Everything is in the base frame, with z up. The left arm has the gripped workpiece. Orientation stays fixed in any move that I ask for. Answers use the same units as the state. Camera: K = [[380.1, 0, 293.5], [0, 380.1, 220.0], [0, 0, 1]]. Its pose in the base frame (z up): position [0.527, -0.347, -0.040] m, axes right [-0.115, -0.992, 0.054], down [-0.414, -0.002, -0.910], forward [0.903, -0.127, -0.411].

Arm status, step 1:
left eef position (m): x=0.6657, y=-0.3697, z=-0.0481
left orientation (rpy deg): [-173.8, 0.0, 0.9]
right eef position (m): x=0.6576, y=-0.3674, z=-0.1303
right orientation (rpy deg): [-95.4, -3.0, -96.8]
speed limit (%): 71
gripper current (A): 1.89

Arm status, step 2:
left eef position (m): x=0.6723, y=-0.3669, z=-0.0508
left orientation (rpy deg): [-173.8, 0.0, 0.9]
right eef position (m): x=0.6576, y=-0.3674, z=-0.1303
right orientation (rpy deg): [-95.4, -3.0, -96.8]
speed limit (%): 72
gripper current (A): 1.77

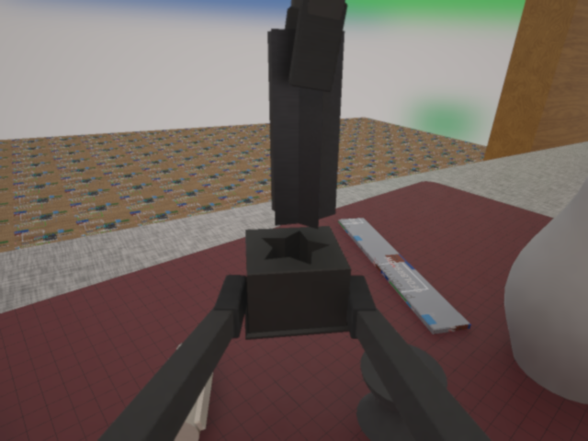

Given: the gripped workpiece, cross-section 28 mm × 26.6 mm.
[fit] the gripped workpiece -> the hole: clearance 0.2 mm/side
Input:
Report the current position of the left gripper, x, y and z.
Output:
x=0.6723, y=-0.3669, z=-0.0508
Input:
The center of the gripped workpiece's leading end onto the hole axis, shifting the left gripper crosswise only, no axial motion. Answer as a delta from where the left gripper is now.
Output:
x=-0.0129, y=0.0048, z=-0.0002
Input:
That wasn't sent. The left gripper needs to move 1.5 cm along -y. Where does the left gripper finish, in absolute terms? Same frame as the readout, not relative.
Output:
x=0.6723, y=-0.3819, z=-0.0508
